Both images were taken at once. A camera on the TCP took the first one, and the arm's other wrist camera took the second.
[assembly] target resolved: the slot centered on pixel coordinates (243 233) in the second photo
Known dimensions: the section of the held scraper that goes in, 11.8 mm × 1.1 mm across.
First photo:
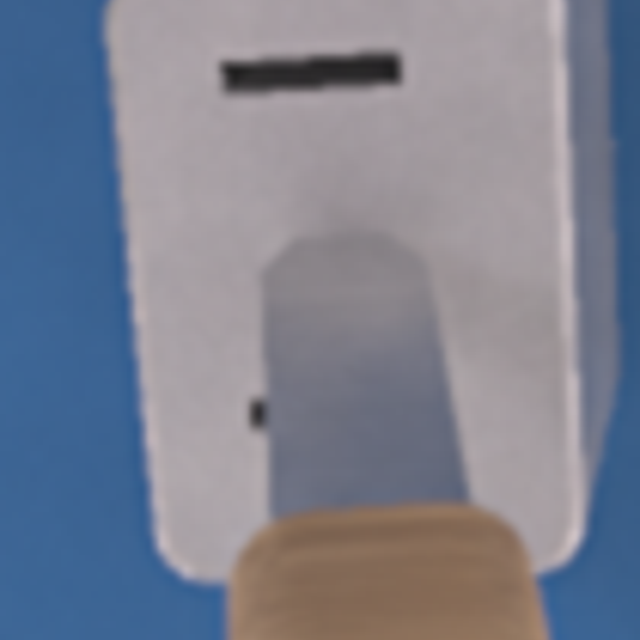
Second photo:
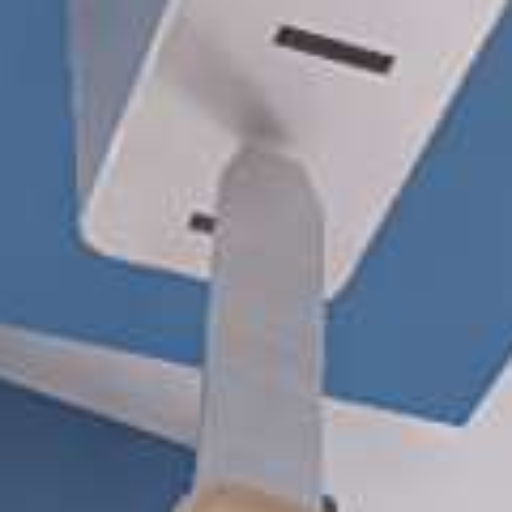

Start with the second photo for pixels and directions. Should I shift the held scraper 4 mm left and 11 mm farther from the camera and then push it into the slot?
No. Swing the held scraper's back end 5° right and 10° farther from the camera, pivoting on its leading end. Then make that move, and guide it straight in.
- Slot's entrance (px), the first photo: (310, 73)
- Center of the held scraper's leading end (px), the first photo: (340, 239)
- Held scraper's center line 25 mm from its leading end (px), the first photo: (353, 359)
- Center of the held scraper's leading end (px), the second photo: (273, 154)
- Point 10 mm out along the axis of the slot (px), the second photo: (250, 295)
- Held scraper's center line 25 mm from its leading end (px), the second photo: (267, 286)
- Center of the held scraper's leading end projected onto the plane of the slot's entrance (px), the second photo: (272, 148)
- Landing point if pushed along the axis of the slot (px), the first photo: (342, 235)
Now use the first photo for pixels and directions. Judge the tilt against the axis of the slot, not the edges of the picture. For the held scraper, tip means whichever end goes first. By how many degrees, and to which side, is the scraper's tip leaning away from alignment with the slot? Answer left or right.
10 degrees, left
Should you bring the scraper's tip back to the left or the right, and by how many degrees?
The right, 10°
